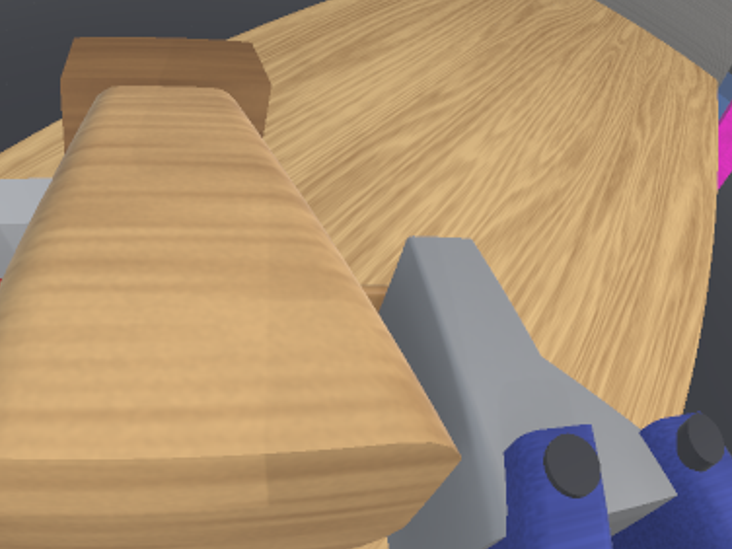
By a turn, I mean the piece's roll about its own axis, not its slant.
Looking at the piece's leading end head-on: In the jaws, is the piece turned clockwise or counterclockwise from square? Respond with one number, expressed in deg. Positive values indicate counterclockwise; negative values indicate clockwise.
+4

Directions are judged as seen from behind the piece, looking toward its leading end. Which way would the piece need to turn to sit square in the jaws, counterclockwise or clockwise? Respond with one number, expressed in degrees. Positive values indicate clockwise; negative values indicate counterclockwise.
-4

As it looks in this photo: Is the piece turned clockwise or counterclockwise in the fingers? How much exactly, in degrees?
clockwise, 4°
